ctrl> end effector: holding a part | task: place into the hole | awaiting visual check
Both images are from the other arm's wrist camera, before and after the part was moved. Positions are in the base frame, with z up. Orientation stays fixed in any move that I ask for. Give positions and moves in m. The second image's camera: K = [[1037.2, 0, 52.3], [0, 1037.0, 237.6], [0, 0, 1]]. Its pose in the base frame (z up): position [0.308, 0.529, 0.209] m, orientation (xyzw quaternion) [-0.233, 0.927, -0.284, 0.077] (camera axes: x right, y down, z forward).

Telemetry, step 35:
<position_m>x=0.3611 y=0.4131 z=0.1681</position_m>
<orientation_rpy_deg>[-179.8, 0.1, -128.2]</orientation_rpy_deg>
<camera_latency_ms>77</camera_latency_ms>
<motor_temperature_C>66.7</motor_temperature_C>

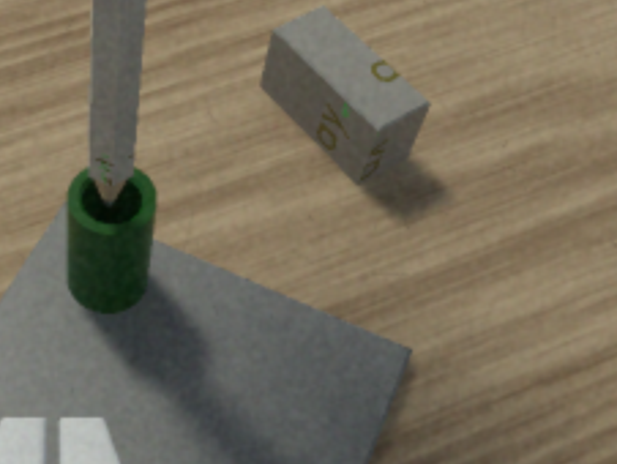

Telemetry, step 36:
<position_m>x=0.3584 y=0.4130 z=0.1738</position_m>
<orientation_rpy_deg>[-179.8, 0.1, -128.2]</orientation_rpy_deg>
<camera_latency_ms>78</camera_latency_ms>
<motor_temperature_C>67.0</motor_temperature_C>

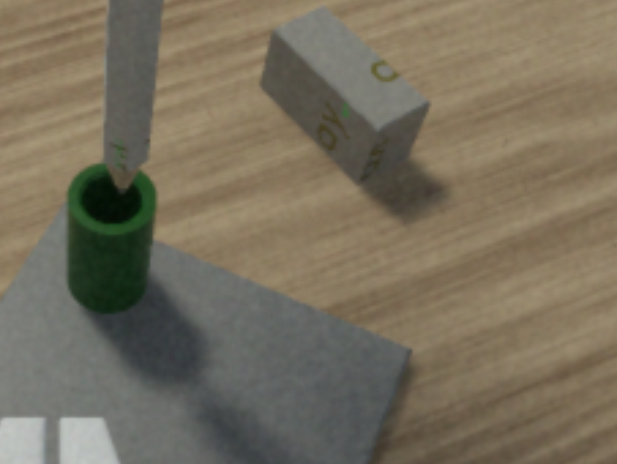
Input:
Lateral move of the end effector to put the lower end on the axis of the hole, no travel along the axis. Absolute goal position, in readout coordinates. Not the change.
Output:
x=0.3617 y=0.4103 z=0.1738
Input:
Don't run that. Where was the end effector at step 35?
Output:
x=0.3611 y=0.4131 z=0.1681
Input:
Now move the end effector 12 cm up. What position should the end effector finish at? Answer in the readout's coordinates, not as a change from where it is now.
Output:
x=0.3584 y=0.4130 z=0.2938
